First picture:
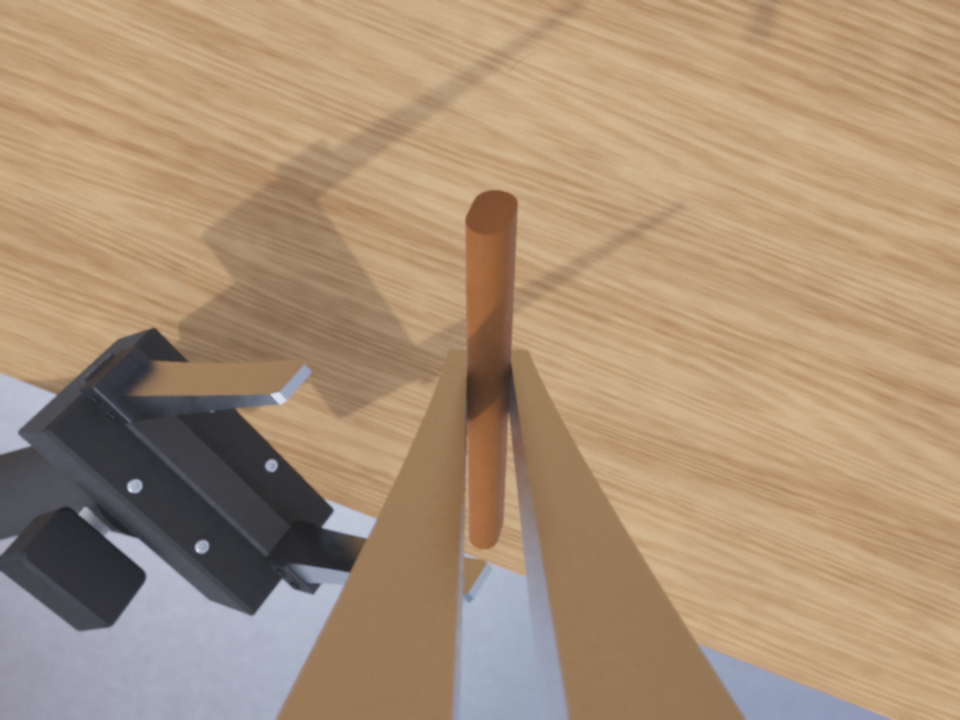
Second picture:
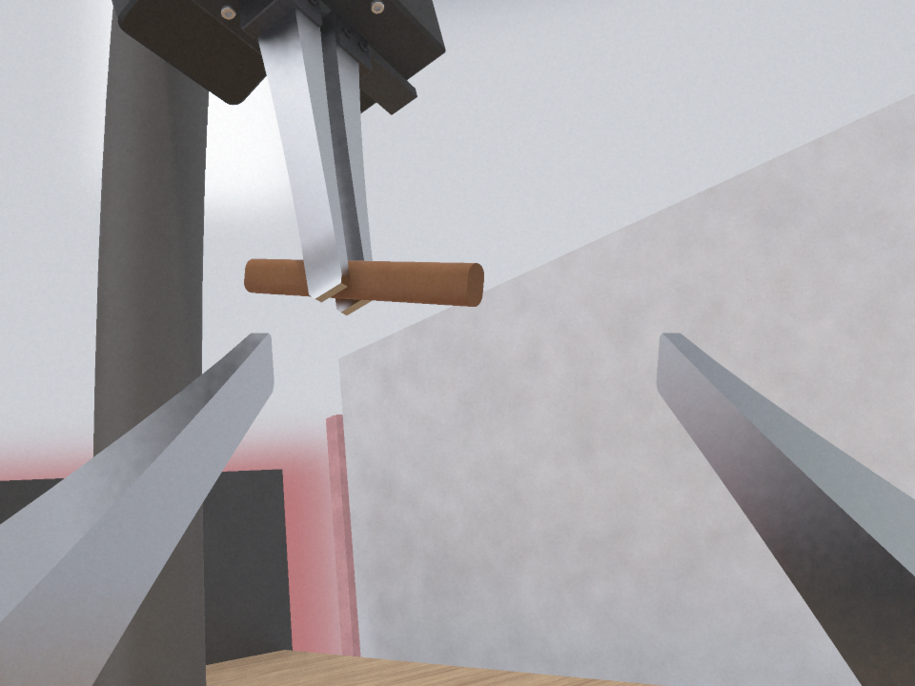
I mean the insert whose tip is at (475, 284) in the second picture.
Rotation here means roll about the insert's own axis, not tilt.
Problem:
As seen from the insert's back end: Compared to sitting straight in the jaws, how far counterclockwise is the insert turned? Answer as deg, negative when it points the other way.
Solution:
-16.4
